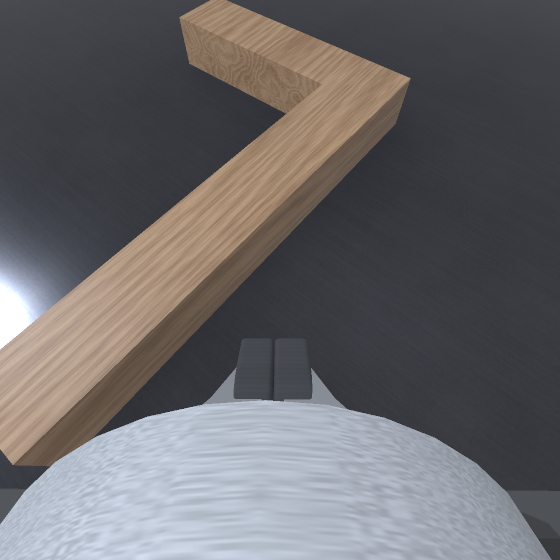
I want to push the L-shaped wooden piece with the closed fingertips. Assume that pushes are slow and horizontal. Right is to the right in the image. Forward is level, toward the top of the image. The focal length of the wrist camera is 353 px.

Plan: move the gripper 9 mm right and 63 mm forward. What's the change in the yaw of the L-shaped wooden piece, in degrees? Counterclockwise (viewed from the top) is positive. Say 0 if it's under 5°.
0
